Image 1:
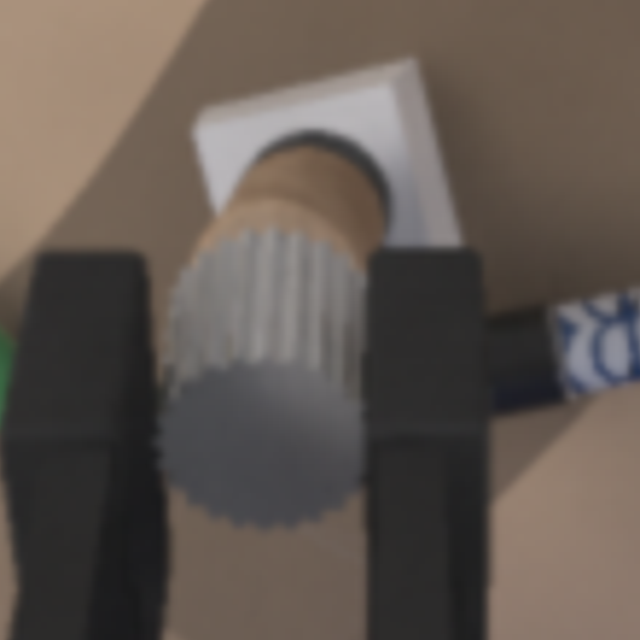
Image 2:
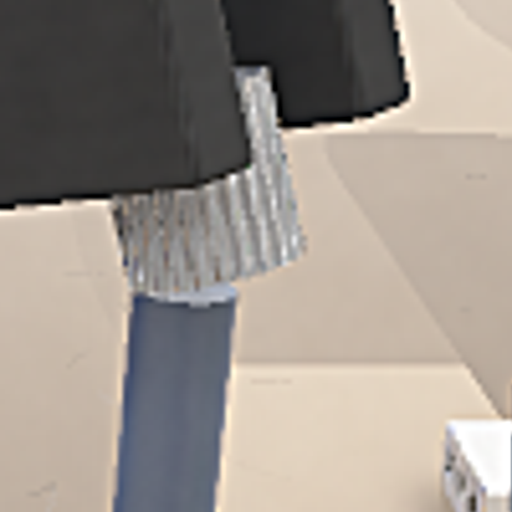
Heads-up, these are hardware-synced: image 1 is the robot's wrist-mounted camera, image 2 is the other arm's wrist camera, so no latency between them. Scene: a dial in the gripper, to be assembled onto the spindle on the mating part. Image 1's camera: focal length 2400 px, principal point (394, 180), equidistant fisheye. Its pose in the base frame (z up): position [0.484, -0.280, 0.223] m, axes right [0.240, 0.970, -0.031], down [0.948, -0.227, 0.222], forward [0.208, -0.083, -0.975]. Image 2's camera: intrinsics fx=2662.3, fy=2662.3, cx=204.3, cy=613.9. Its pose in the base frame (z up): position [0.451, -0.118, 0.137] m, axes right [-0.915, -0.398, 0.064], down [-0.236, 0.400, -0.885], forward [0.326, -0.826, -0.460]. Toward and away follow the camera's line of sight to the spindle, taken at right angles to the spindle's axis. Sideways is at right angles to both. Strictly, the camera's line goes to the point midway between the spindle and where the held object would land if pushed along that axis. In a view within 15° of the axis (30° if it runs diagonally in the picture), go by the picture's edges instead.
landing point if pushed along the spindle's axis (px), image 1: (281, 299)
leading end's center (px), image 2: (218, 269)

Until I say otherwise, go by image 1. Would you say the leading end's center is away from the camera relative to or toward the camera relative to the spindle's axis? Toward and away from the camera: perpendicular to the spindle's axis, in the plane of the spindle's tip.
toward

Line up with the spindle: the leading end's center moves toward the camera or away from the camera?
away

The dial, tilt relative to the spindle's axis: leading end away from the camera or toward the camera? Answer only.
toward

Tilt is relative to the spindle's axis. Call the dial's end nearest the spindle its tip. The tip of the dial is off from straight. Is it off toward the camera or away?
toward
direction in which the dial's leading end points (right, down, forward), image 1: [0.00, -0.53, 0.85]

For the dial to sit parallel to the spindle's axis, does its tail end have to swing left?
yes
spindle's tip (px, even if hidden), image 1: (224, 380)
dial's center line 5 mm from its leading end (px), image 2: (204, 208)
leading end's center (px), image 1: (273, 315)
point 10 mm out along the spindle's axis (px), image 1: (199, 427)
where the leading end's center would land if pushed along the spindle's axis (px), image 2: (213, 315)
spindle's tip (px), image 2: (184, 287)
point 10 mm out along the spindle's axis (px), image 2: (196, 168)
